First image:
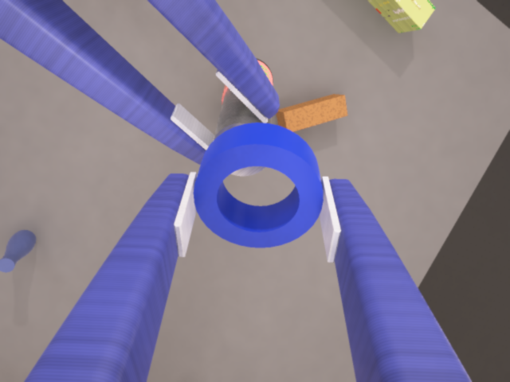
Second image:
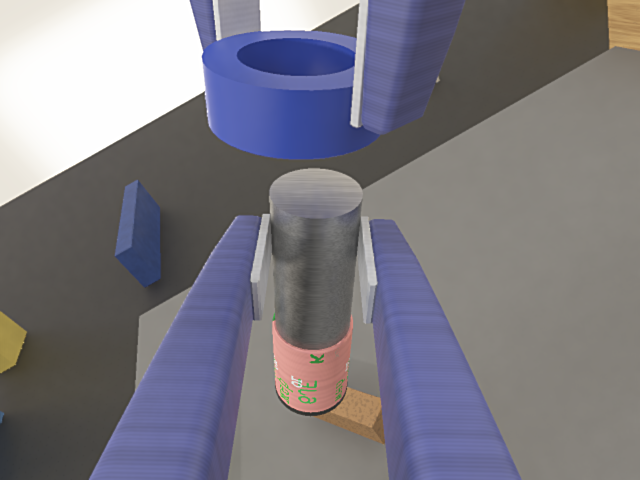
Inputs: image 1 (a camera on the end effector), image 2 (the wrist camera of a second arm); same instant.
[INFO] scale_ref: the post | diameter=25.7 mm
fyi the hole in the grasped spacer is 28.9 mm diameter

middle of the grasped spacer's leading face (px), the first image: (259, 176)
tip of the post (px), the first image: (241, 150)
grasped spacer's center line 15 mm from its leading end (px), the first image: (257, 200)
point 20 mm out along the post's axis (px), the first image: (238, 176)
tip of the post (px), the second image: (316, 191)
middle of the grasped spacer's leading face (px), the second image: (297, 117)
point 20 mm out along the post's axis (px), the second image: (317, 122)
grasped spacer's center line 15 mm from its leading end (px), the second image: (297, 58)
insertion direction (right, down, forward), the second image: [-0.03, 0.79, 0.62]
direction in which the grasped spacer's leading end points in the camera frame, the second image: [-0.04, 0.78, 0.62]
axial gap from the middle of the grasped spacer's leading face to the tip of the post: 19 mm
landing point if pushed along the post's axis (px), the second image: (297, 180)
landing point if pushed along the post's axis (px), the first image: (260, 152)
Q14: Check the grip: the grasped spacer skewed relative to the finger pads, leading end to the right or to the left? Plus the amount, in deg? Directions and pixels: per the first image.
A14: right, 1 deg
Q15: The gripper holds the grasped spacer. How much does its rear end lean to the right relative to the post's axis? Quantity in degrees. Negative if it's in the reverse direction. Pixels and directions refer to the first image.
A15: -1
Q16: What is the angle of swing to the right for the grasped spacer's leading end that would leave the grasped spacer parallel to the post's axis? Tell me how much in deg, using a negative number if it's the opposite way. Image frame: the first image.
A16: -1
